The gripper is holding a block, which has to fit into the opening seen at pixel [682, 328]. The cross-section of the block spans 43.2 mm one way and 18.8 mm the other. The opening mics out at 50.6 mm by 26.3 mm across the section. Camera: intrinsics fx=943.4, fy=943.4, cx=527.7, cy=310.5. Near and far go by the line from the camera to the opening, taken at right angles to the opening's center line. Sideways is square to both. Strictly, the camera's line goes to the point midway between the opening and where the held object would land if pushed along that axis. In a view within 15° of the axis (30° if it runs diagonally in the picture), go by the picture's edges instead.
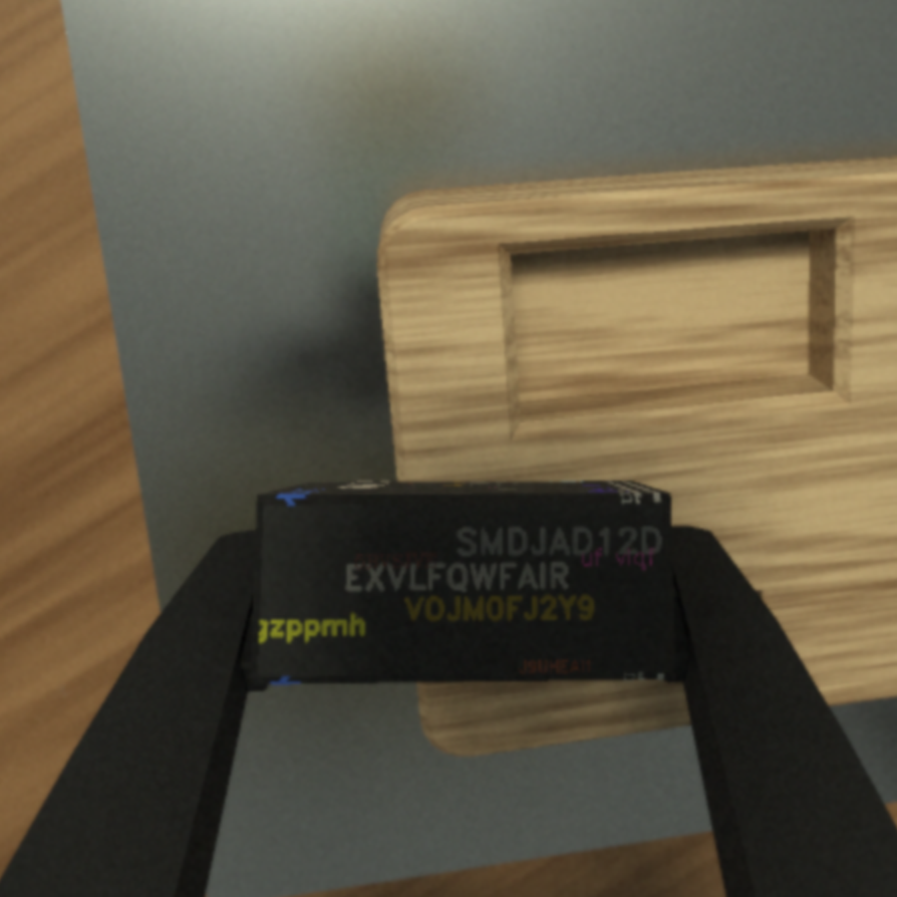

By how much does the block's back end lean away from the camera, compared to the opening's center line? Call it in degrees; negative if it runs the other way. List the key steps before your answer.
Leading end at [471, 552]
30 mm back along its center line: [464, 587]
If it were straight, that would be at [493, 688]
The difference has a component of 91.6 px towards the camera
At about 8.73 px/mm, that's 91.6 / 8.73 = 10.5 mm
Its back end leans asin(10.5 / 30) = 20° that way, so its leading end points away from the camera
Answer: -20

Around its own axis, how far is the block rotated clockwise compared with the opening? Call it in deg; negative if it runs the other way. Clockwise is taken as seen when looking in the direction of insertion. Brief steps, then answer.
Across its leading end, its midline runs from [316, 553] to [625, 551]
Matched to the opening, that would run from [317, 567] to [624, 538]
So it's rolled about 5° clockwise
Answer: 5

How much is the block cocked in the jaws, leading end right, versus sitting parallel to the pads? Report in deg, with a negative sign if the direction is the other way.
2

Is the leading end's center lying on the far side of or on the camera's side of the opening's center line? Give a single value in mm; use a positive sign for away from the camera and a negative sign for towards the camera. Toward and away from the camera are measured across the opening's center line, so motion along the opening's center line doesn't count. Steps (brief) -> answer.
Leading end at [471, 552], opening at [682, 328]
Gap along the axis ≈ 18.9 mm
Pushed straight in, it lands at [462, 494]
Its miss has a component of 39.3 px away from the camera
Scale that way ≈ 6.14 px/mm
Offset = 39.3 / 6.14 = 6.4 mm
Answer: 6.4
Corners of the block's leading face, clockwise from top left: [318, 489], [624, 487], [626, 616], [315, 619]
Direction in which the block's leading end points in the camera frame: [-0.03, 0.13, 0.99]
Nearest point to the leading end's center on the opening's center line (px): [723, 362]
